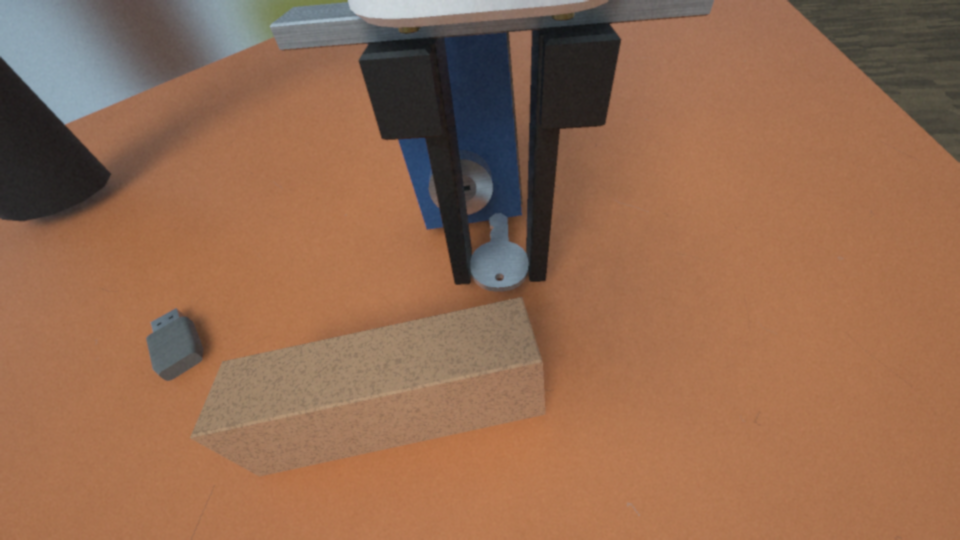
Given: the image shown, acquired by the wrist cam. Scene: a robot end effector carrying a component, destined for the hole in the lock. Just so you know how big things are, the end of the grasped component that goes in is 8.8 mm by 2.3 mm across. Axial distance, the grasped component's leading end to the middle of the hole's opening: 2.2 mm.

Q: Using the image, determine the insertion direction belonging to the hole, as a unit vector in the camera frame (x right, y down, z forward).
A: [-0.05, -0.69, 0.72]

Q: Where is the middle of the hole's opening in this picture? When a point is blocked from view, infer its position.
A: (460, 189)

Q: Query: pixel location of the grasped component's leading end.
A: (498, 215)

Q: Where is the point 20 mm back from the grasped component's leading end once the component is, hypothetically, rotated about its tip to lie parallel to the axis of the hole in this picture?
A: (502, 240)

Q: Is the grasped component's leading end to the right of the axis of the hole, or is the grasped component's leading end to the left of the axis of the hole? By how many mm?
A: 16.8 mm right

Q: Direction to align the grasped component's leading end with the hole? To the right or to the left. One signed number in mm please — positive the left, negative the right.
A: +16.8

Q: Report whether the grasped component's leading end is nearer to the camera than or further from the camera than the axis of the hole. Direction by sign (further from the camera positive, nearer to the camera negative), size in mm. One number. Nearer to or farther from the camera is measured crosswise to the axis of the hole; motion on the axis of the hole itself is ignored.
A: +15.1

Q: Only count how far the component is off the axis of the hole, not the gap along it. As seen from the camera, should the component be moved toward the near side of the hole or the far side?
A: near

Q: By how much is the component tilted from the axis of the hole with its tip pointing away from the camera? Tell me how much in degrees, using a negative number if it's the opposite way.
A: -10

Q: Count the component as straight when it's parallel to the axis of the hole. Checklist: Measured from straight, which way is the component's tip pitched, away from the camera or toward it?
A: The tip is pitched 10° toward the camera.

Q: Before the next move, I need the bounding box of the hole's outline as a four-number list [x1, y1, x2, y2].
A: [450, 185, 470, 192]

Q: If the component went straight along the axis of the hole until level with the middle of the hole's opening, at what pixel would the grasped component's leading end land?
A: (497, 212)

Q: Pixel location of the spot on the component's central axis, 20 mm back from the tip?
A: (498, 246)

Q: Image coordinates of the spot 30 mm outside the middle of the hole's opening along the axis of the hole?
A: (461, 228)

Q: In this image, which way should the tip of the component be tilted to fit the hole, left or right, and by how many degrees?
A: Left, 5 degrees

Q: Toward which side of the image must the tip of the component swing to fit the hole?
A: Left
